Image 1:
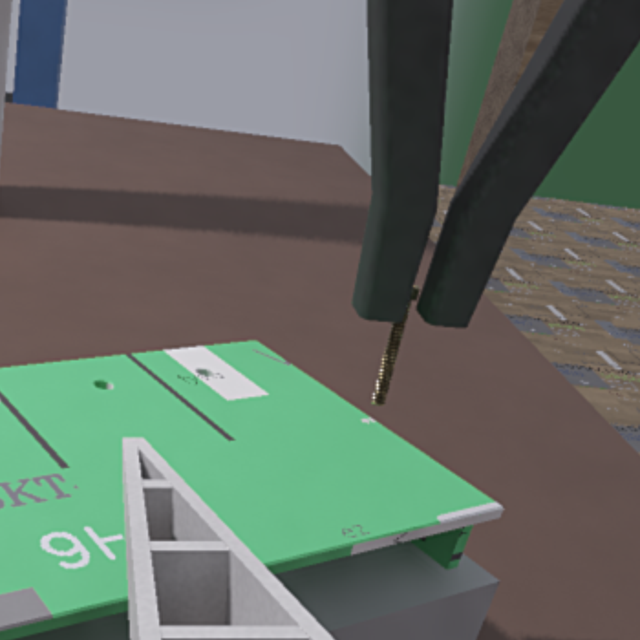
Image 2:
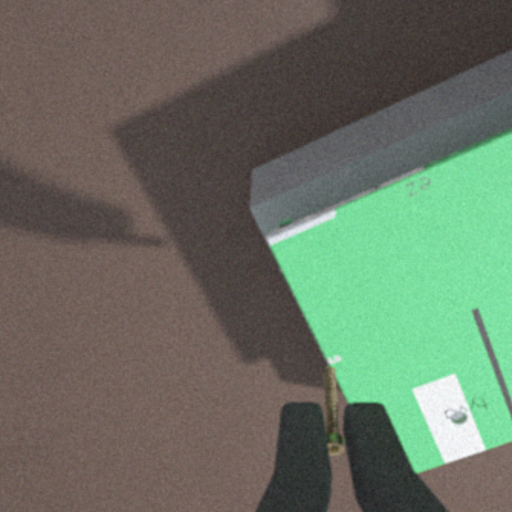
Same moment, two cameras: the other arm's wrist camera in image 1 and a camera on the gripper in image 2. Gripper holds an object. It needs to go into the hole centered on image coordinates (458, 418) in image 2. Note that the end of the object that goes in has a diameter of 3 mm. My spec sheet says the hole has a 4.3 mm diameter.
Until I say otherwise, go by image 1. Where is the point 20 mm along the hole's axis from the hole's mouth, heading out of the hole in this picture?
[221, 289]
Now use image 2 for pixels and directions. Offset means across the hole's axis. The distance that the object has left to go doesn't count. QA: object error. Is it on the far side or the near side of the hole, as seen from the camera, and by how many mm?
Near side, 26.8 mm
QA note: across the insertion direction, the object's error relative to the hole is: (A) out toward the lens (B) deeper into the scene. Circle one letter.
A
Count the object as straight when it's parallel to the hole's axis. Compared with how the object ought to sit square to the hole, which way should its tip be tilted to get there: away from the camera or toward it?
Away from the camera
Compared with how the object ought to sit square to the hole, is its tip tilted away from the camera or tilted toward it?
Toward it
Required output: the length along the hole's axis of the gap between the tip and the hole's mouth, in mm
3.8 mm
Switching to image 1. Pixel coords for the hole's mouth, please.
[205, 372]
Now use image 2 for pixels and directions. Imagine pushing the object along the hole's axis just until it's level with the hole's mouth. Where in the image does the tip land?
[328, 362]
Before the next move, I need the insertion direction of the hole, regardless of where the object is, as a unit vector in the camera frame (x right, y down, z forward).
[0.01, -0.49, 0.87]
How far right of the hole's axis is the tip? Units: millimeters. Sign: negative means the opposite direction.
-28.2
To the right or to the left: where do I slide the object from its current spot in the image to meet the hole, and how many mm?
To the right, 28.2 mm
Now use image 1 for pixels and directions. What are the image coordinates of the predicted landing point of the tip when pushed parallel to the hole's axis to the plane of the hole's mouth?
[373, 419]
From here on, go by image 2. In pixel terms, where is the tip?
[329, 370]
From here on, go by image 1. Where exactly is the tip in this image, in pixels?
[377, 404]
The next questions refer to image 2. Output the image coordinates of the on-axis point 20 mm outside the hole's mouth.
[477, 468]
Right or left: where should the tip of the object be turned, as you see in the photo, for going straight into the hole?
left
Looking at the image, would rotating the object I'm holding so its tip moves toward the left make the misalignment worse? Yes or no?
No
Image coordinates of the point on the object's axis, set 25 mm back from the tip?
[333, 445]
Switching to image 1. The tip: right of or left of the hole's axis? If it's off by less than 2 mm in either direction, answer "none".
Right
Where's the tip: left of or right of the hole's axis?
Right
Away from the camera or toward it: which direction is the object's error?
Toward the camera.
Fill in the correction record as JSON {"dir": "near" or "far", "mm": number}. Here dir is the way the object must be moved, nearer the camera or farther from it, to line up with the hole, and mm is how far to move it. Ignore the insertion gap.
{"dir": "far", "mm": 5.3}
